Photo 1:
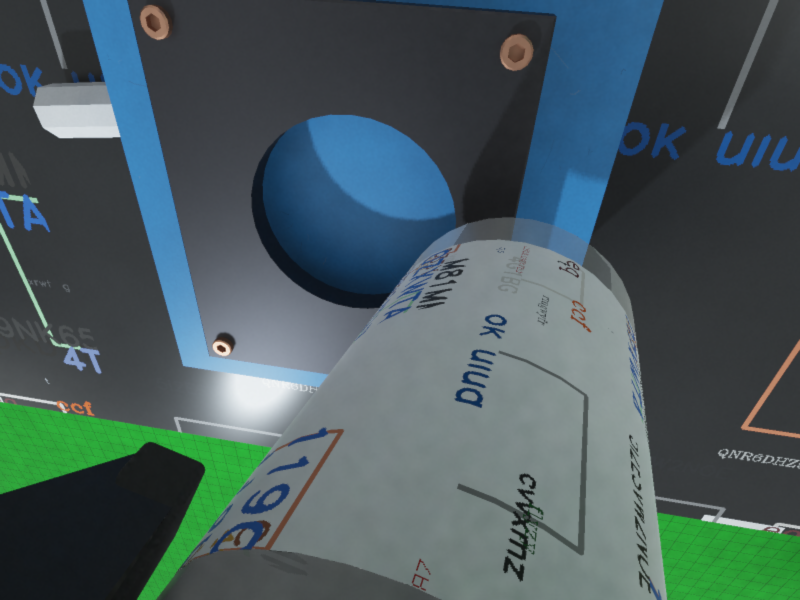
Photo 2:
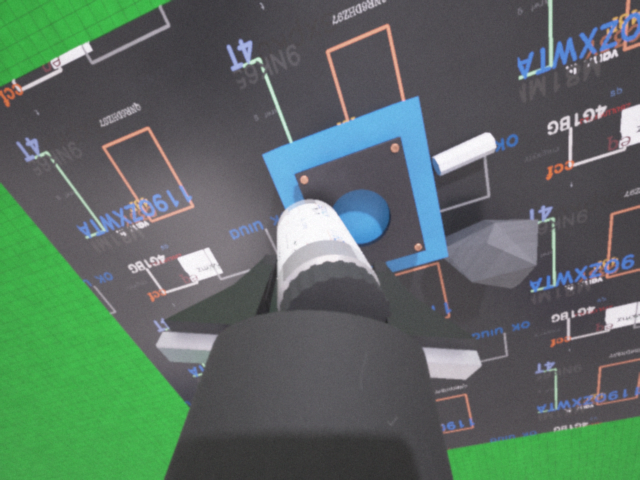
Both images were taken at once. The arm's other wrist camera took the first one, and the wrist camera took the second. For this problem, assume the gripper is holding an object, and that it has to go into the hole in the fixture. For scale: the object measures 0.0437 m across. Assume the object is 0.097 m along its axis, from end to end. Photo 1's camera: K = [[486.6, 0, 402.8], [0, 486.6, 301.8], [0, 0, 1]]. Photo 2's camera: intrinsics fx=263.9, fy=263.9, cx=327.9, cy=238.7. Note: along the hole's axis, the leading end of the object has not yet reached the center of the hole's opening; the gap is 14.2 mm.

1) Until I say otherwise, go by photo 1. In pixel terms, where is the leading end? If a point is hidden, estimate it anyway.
(510, 320)
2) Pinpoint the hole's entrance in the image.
(351, 223)
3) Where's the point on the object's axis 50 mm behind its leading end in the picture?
(444, 543)
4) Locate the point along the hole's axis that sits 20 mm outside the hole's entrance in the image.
(324, 269)
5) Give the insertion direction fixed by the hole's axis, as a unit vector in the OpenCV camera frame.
[0.16, -0.56, 0.81]
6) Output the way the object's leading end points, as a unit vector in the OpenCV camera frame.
[0.33, -0.47, 0.82]
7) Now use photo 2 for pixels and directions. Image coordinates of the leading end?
(309, 229)
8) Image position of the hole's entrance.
(360, 219)
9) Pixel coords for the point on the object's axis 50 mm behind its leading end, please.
(319, 263)
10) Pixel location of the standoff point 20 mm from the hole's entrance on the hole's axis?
(363, 229)
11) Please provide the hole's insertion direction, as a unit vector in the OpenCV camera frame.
[0.02, -0.40, 0.92]
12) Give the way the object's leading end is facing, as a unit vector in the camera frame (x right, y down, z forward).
[-0.17, -0.40, 0.90]
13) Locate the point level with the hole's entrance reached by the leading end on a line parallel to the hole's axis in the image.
(310, 222)
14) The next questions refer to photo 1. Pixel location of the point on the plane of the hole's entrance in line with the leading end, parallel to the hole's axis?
(509, 282)
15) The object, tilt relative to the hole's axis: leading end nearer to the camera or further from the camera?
Further
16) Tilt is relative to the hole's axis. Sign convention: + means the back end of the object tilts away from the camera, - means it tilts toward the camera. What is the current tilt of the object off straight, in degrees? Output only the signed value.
-3
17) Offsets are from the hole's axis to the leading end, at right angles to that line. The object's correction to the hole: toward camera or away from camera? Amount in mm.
Toward camera, 6 mm.
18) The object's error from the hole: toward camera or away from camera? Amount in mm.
Away from camera, 6 mm.
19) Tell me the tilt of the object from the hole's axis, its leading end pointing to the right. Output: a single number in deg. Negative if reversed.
11
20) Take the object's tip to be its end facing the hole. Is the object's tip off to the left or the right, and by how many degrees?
The right, 11°
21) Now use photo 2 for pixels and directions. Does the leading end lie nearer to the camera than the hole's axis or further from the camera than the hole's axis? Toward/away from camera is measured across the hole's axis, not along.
Further
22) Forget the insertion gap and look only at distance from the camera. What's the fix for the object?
Move it toward the camera.
